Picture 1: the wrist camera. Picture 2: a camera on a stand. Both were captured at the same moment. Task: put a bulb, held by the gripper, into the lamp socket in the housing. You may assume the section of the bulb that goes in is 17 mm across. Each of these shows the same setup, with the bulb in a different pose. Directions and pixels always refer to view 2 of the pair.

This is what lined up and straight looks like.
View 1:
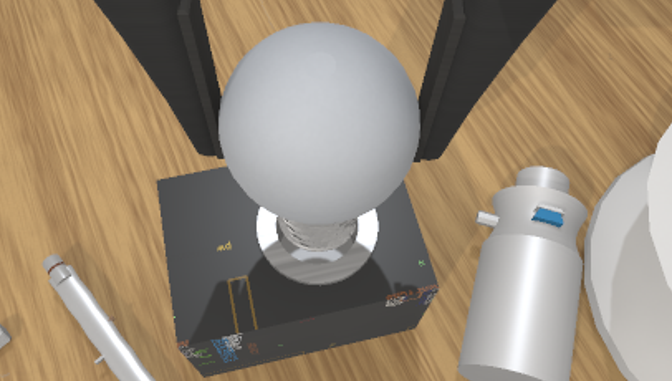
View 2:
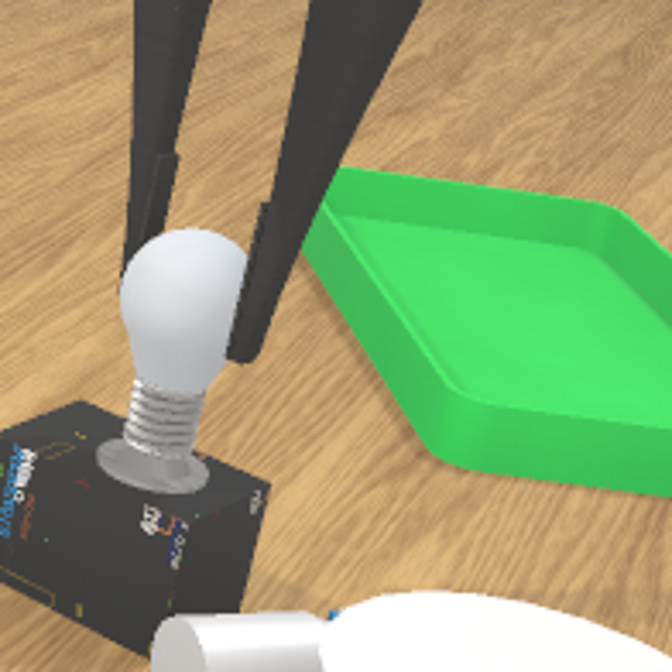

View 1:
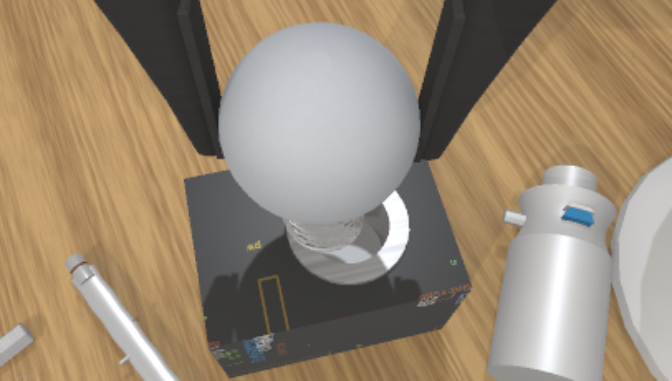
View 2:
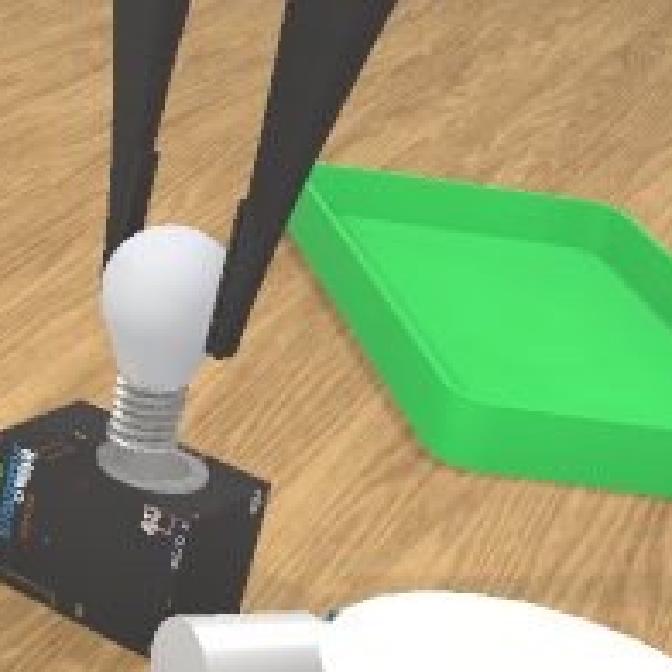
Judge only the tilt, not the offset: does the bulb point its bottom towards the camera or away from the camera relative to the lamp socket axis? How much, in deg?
Towards, 1 degree
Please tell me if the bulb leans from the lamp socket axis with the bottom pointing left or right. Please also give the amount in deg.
Right, 2 degrees

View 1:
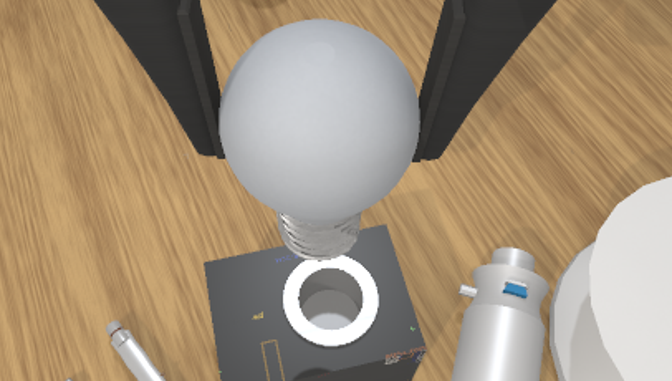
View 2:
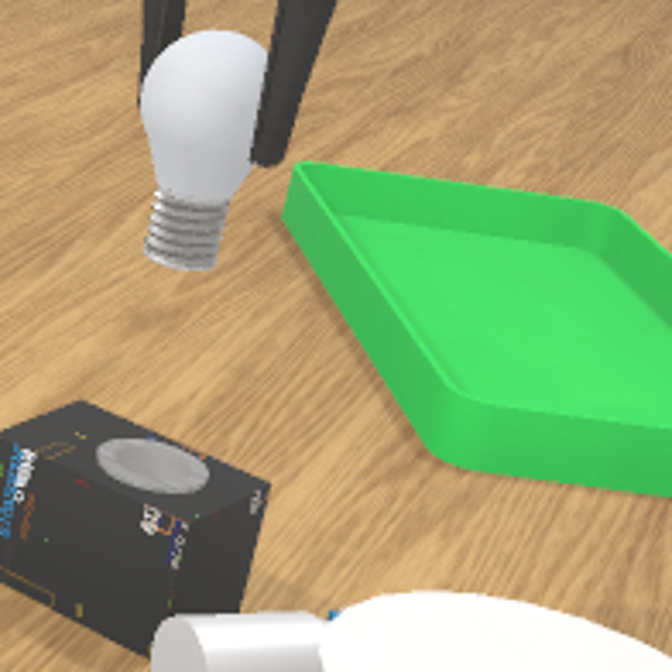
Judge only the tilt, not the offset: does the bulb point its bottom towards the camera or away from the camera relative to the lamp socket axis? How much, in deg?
0 degrees
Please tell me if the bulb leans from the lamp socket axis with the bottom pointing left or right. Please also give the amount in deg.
0 degrees

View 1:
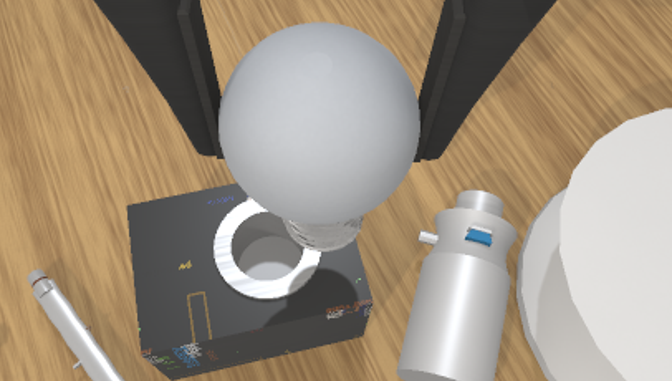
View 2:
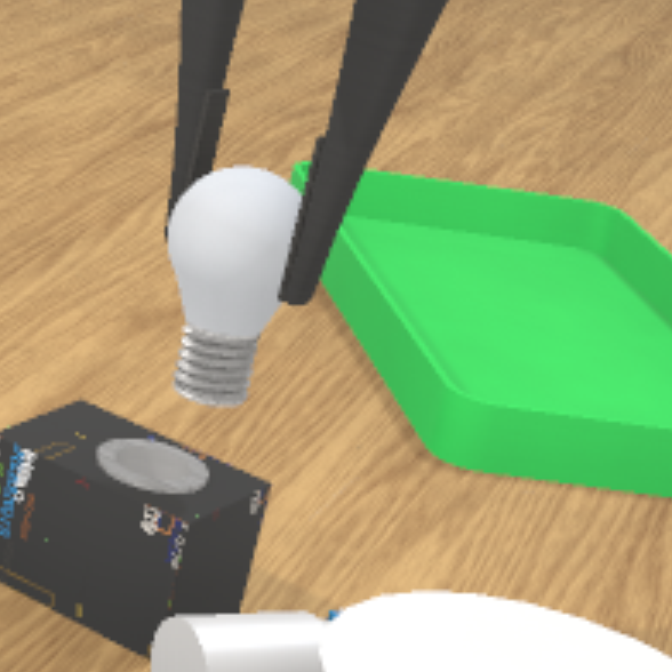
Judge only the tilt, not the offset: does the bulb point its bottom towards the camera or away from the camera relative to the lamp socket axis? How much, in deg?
Towards, 1 degree
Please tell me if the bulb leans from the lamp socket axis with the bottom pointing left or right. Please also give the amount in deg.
Right, 1 degree

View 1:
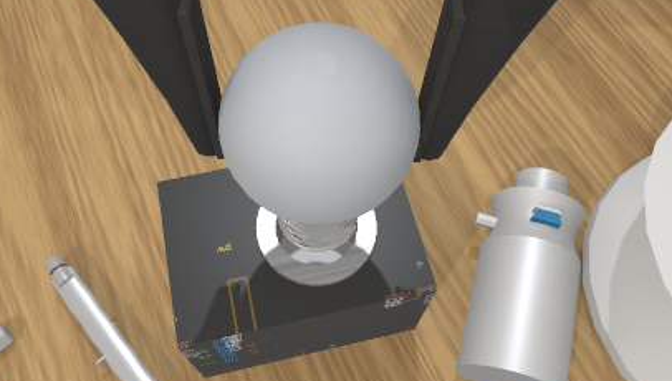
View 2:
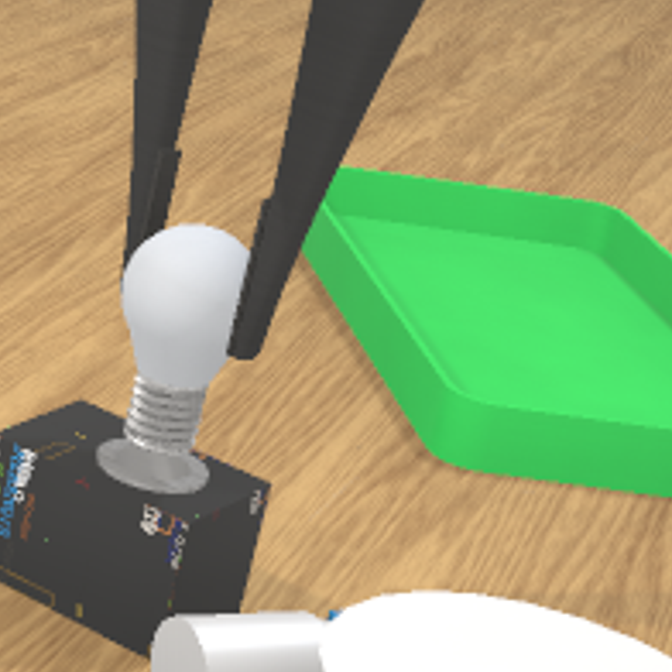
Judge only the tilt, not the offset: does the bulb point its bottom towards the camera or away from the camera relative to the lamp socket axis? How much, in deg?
0 degrees
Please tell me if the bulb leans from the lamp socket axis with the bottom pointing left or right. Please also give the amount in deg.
0 degrees

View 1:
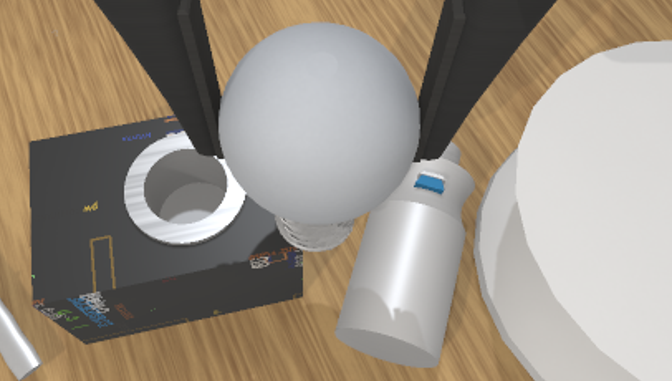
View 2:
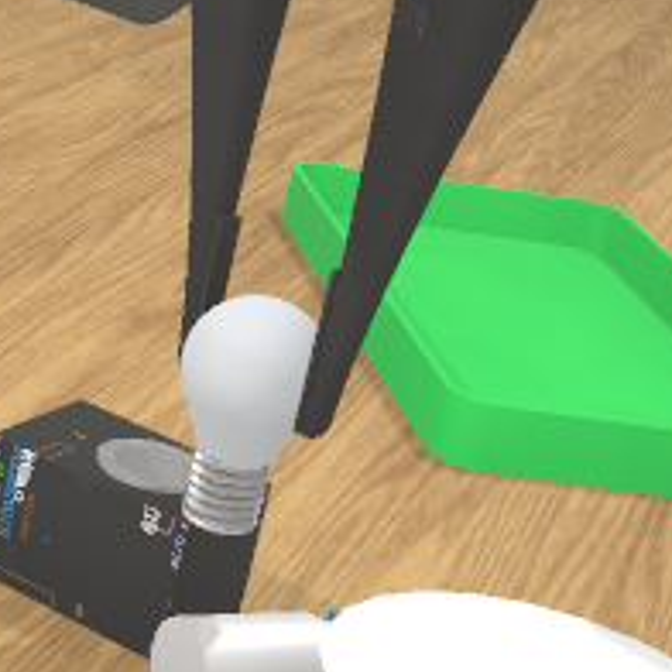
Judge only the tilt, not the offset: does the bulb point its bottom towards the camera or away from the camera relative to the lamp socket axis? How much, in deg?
0 degrees
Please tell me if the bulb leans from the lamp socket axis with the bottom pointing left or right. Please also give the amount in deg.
0 degrees
